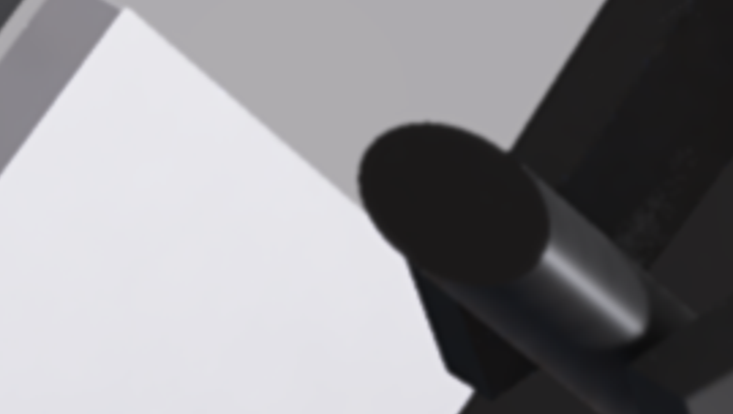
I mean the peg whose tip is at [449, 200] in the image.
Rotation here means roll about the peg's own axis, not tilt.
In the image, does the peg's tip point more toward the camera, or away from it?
toward
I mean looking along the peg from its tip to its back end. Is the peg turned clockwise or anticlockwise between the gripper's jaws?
clockwise
